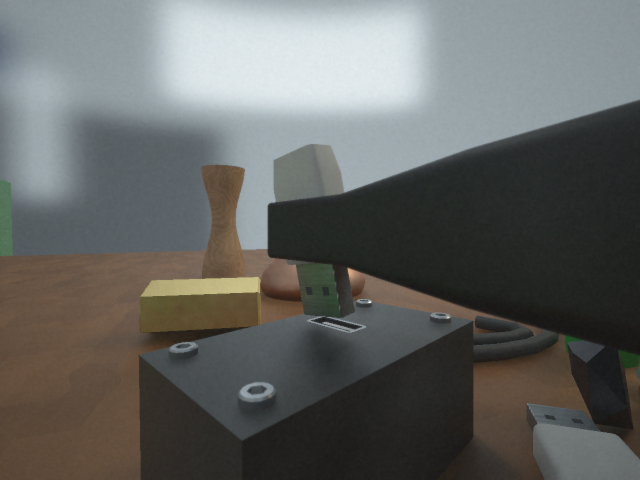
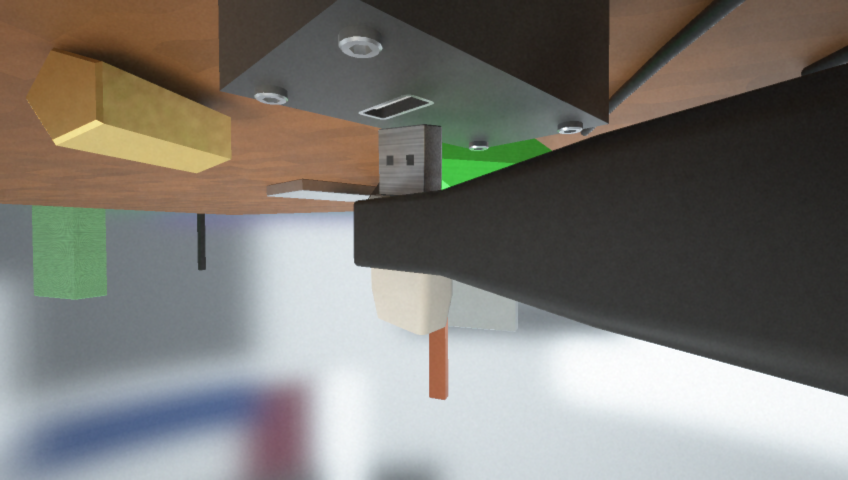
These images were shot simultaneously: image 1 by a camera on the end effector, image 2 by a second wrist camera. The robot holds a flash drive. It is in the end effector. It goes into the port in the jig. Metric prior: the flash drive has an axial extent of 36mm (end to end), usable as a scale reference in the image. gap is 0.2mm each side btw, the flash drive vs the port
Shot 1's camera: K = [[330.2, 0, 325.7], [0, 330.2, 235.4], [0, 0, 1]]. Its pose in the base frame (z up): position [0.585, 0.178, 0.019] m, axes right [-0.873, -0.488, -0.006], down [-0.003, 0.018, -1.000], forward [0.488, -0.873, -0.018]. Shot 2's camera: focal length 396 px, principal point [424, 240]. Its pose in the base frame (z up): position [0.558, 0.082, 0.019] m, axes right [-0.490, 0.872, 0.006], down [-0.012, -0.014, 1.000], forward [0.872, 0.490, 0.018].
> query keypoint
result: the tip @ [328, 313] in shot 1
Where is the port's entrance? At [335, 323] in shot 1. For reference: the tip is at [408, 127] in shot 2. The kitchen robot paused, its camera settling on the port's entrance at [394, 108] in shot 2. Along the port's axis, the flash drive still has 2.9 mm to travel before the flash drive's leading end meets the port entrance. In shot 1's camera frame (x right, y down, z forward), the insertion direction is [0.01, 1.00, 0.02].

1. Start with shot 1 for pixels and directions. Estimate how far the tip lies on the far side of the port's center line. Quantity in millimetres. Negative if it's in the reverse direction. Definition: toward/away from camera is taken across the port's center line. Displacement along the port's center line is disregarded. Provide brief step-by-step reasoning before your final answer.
Shot 1: tip at [328, 313], port at [335, 323]
Shot 2: tip at [408, 127], port at [394, 108]
Let g be the gap along the axis, d the offset away from shot 1's camera, and s the offset to the right in shot 1
s ≈ -1.5 mm
In shot 1 it looks 2.1 mm out along the axis: 0.96 g + 0.27 d = 2.1
In shot 2 it looks 2.5 mm across the axis (right is positive): -1.0 d - 0.05 s = 2.5
Solving: g = 2.9 mm, d = -2.4 mm
Answer: -2.4

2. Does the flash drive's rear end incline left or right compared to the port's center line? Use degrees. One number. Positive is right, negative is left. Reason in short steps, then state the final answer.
Tip at [328, 313]
30 mm back along its center line: [306, 180]
If it were straight, that would be at [328, 178]
The difference has a component of 22.0 px left
At about 4.54 px/mm, that's 22.0 / 4.54 = 4.8 mm
Its rear end leans asin(4.8 / 30) = 9° that way, so its tip points right
Answer: -9

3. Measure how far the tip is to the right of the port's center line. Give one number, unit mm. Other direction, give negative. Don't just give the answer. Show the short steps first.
Tip at [328, 313], port at [335, 323]
Gap along the axis ≈ 2.9 mm
Pushed straight in, it lands at [328, 326]
Its miss has a component of 6.7 px left
Scale that way ≈ 4.43 px/mm
Offset = 6.7 / 4.43 = 1.5 mm
Answer: -1.5

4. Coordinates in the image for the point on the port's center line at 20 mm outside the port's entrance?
[335, 236]

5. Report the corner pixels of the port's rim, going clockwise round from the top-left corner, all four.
[309, 320], [324, 316], [363, 326], [349, 331]

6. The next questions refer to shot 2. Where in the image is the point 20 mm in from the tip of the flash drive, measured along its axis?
[410, 239]

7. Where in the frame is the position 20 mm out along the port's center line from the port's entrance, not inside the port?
[395, 224]

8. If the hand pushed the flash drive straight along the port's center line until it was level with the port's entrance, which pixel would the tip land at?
[408, 110]
